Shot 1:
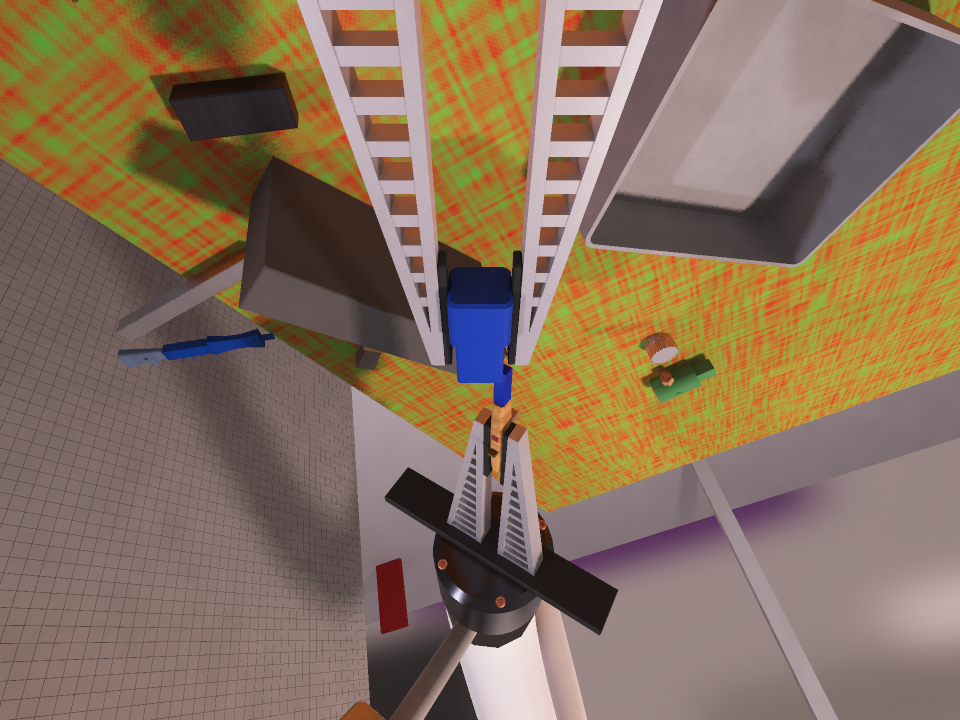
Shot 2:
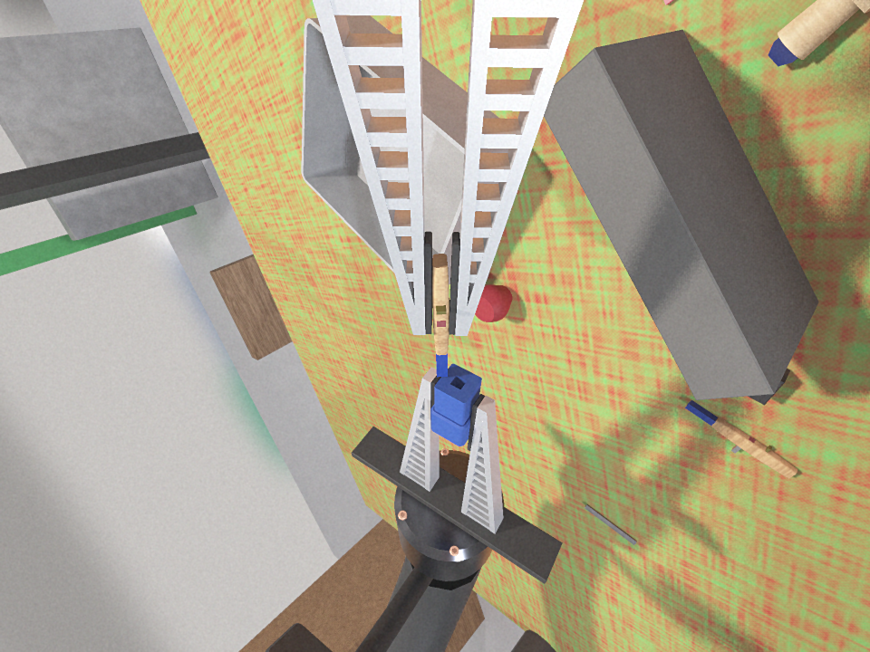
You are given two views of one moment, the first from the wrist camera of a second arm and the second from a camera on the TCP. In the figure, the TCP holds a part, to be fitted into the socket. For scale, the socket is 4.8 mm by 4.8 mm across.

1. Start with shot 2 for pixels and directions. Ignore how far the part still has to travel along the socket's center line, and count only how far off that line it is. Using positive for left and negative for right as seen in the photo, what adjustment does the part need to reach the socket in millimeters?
-6.5 mm
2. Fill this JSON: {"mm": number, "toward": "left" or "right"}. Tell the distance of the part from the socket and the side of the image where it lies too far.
{"mm": 6.5, "toward": "left"}
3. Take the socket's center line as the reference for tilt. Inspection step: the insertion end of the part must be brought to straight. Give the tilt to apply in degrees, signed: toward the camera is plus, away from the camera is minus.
2°
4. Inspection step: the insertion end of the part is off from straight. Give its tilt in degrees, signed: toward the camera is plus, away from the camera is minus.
-2°
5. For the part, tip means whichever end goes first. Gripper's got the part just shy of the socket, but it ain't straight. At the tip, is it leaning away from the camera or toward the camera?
Away
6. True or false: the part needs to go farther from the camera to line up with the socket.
False
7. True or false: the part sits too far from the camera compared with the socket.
True
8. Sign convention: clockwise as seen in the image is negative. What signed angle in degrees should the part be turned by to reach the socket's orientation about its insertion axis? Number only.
-34
